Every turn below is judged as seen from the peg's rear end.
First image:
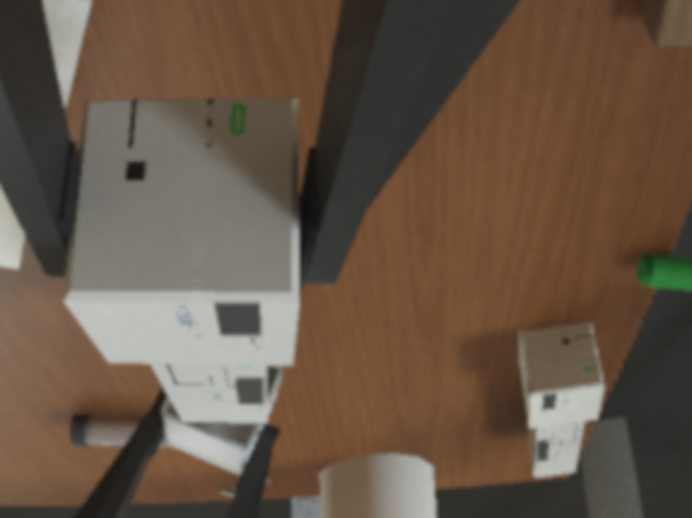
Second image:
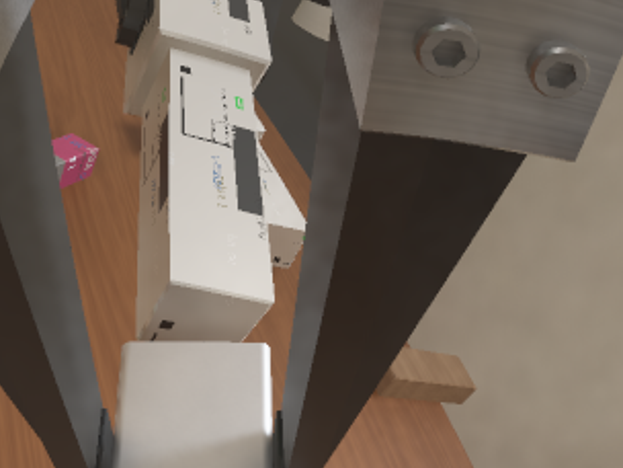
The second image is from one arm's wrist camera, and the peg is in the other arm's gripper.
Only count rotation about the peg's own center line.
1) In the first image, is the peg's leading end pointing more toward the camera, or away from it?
Away
